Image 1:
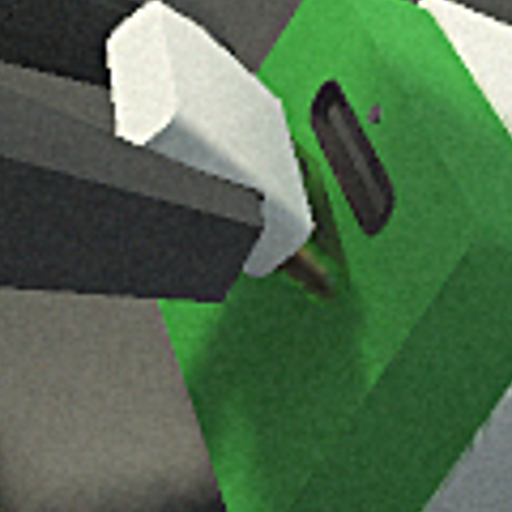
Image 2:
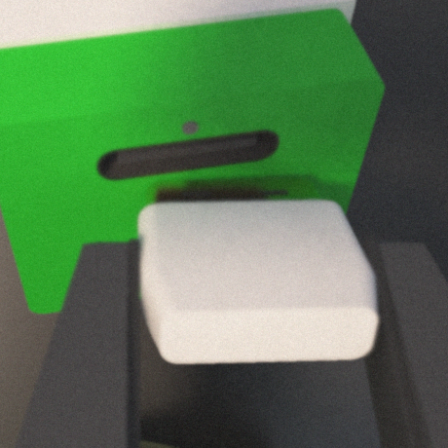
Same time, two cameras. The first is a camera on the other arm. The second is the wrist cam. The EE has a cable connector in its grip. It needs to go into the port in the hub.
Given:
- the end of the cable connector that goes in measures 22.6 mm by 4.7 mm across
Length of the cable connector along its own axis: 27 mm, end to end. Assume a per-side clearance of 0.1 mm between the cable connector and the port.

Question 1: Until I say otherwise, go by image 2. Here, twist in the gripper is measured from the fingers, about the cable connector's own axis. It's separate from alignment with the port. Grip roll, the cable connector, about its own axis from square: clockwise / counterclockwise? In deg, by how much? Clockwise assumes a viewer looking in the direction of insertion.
0.0°
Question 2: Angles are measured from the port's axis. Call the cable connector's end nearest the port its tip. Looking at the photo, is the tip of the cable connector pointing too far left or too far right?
It's pointing too far right.
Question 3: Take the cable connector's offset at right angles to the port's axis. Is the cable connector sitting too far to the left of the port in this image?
No
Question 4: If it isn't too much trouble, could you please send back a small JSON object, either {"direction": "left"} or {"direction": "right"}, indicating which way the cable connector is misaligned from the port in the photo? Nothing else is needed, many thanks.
{"direction": "right"}
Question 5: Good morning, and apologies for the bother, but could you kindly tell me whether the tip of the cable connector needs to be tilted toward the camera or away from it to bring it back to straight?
Toward
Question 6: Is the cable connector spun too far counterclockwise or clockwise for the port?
Clockwise
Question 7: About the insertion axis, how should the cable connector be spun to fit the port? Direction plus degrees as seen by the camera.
CCW 3.4°
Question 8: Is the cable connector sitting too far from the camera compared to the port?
Yes
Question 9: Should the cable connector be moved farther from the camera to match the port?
No
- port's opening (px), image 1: (350, 154)
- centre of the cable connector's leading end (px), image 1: (317, 230)
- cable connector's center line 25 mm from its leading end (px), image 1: (153, 85)
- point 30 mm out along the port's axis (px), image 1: (101, 66)
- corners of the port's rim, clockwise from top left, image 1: (330, 76), (397, 201), (371, 240), (307, 112)
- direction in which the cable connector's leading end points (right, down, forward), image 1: [0.61, 0.66, 0.44]
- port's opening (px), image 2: (188, 155)
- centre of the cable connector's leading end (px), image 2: (230, 193)
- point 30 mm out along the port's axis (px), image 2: (248, 373)
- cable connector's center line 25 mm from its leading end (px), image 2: (264, 323)
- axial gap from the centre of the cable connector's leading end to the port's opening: 1.9 mm
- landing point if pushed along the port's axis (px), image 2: (226, 182)
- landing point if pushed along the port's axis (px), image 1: (332, 235)
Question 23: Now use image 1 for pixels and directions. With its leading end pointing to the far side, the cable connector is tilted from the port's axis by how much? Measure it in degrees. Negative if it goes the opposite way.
3.2
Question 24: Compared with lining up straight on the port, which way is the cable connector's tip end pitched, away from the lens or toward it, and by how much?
Away from the lens, 3.2°
